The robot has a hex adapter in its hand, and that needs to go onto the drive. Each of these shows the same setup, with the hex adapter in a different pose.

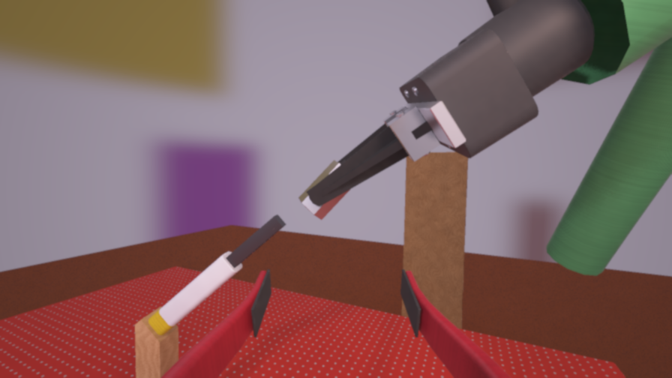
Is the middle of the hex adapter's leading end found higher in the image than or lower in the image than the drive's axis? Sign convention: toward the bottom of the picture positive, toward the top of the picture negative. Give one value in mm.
+7.3
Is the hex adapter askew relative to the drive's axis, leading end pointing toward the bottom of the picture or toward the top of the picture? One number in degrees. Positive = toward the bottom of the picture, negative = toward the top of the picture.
+6
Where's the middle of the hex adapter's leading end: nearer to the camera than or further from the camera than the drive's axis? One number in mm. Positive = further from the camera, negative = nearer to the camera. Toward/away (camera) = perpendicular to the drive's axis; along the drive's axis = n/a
+0.2
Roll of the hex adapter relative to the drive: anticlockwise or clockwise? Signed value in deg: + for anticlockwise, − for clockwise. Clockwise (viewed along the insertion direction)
-4
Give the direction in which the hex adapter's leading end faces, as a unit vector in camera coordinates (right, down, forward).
[-0.69, 0.73, 0.00]

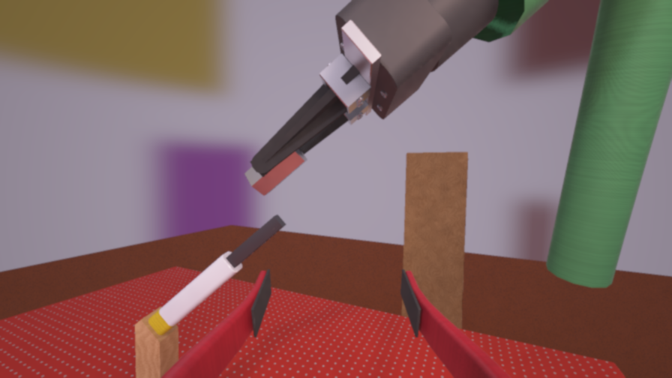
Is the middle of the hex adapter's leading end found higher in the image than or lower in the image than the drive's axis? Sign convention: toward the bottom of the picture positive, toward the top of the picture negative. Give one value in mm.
-29.1
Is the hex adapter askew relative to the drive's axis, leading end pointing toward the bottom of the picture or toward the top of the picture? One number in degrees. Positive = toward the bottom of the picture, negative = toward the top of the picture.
-1
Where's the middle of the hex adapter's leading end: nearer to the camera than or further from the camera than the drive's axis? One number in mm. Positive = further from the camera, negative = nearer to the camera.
-1.1
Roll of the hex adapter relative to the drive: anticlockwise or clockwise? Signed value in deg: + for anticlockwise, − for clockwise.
-24
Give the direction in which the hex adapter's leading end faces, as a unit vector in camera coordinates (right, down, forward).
[-0.76, 0.63, 0.16]

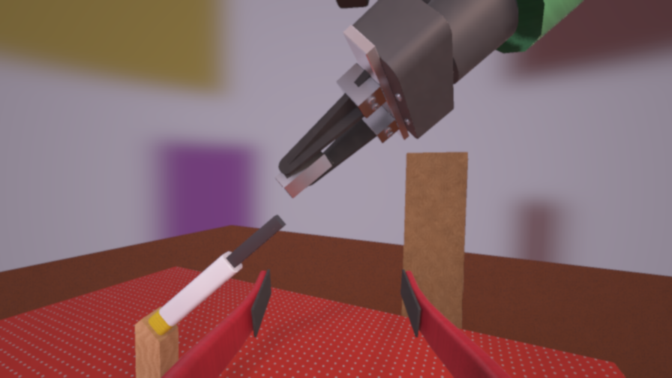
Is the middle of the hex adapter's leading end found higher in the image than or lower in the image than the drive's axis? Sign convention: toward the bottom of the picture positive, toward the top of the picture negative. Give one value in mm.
-15.3
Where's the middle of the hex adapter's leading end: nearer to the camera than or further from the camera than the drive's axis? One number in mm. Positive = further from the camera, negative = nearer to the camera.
+7.4
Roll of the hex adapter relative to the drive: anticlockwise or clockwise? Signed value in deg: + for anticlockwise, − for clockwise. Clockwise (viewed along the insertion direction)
-24
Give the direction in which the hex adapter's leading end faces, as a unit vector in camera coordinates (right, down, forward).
[-0.75, 0.64, -0.16]

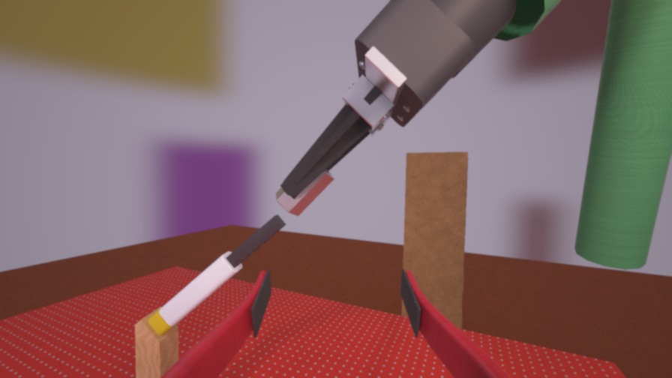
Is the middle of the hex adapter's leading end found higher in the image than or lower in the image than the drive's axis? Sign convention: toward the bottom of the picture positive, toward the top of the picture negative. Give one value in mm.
-5.1
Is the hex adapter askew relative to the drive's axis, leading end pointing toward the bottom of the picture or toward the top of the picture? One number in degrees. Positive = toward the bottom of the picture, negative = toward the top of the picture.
+5
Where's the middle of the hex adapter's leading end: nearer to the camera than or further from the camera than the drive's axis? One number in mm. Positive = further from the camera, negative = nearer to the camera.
-0.1
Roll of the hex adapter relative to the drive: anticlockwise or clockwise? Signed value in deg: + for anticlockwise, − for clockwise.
-2
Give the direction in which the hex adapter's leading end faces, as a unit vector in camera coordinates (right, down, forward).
[-0.69, 0.71, 0.14]

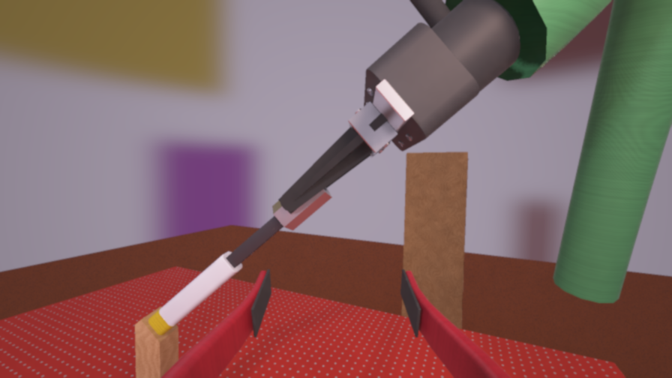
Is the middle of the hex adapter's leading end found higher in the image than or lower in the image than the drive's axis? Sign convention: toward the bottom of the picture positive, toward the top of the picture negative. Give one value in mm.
0.0
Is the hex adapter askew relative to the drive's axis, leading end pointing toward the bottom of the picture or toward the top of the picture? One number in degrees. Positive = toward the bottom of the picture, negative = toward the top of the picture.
0
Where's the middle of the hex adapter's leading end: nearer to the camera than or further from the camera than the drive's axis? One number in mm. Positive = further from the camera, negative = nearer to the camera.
0.0
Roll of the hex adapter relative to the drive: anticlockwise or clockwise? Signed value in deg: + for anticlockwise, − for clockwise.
0
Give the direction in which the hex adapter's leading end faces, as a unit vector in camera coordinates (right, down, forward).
[-0.76, 0.65, 0.09]

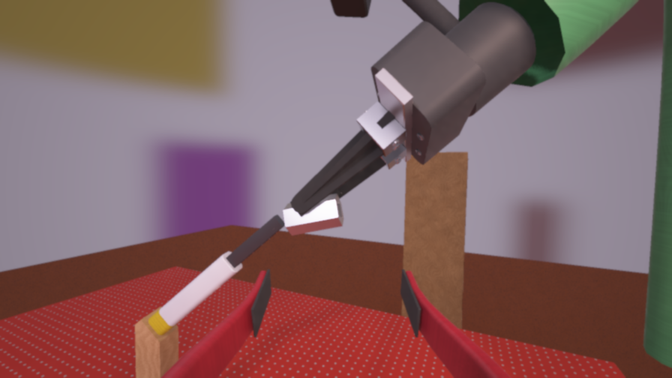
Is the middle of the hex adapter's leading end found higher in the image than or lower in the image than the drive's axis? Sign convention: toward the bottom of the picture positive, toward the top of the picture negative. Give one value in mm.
+3.6
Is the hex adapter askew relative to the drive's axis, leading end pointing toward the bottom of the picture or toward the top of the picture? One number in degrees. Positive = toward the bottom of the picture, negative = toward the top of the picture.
-28
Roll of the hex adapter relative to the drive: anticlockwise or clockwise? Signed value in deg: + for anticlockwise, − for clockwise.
-15
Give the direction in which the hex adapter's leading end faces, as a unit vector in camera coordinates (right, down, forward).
[-0.96, 0.20, 0.19]
